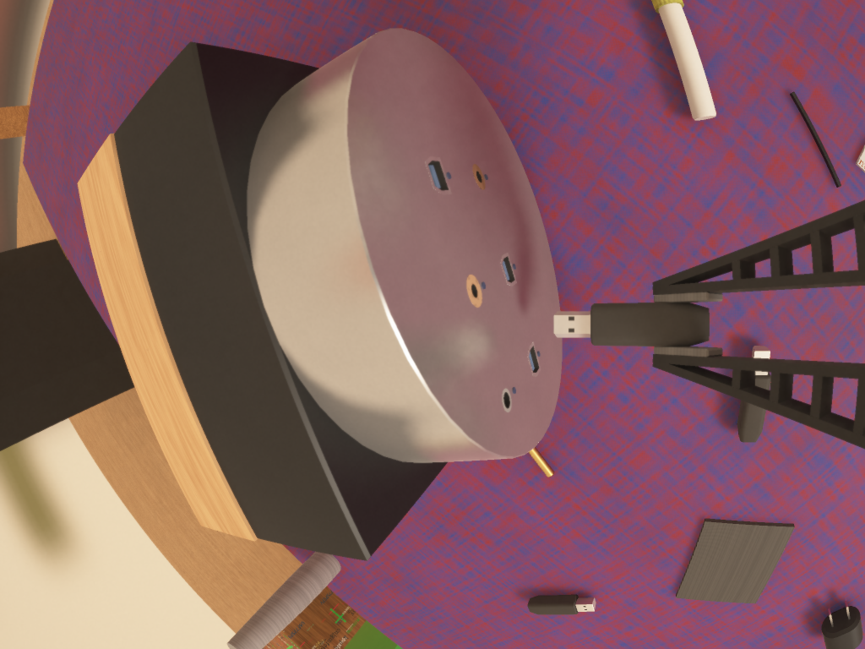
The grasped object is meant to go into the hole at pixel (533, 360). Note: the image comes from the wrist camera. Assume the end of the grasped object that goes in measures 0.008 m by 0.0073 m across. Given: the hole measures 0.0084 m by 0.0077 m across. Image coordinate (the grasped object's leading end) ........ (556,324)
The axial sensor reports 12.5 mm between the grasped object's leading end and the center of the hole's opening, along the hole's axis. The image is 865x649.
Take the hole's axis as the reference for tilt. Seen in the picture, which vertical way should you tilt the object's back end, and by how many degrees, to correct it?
Up, 11°

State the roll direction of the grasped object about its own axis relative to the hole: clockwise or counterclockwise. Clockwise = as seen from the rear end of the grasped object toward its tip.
clockwise

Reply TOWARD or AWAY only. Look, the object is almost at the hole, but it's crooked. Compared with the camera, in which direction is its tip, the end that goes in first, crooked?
AWAY

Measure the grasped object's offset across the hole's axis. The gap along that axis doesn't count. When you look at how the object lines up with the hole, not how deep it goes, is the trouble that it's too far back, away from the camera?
No

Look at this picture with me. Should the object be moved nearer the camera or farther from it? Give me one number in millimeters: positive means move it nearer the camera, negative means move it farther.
-9 mm

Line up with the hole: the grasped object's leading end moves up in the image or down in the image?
down

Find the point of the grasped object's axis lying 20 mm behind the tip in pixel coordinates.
(619,324)

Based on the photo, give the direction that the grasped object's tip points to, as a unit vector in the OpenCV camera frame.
[-0.84, 0.00, 0.54]

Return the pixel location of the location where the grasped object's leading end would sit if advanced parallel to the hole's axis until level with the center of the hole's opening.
(520,331)

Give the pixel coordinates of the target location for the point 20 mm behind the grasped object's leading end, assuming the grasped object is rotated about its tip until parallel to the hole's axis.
(619,311)
